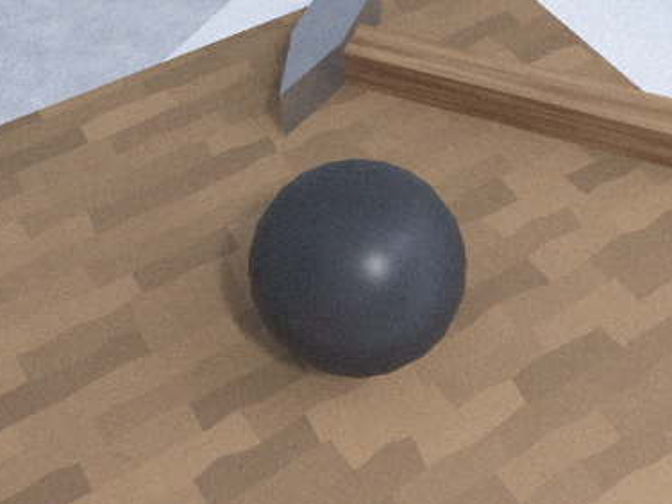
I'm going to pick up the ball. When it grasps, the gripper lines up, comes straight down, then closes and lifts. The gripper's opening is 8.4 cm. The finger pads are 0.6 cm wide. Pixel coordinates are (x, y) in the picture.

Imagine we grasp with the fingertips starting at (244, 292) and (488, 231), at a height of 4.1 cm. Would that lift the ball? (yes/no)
yes
